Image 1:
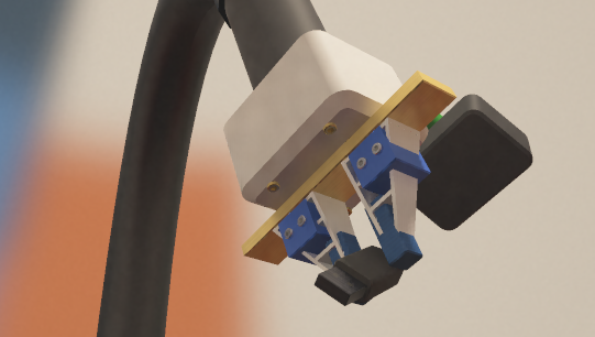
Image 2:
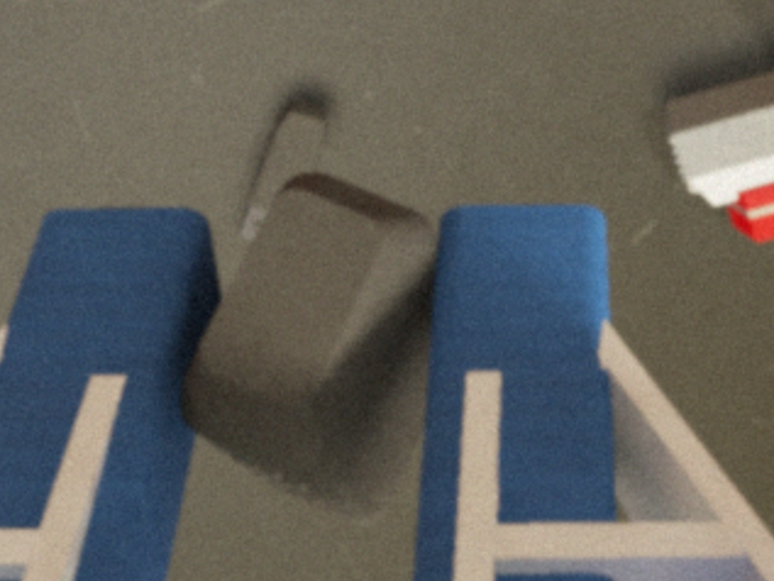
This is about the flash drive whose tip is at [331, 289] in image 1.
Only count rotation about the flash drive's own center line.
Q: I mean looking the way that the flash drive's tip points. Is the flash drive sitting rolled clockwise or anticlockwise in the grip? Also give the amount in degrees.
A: Clockwise, 23°
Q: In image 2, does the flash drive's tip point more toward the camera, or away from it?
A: Away
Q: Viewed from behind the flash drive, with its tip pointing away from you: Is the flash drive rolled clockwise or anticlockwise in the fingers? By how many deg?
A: Clockwise, 23°
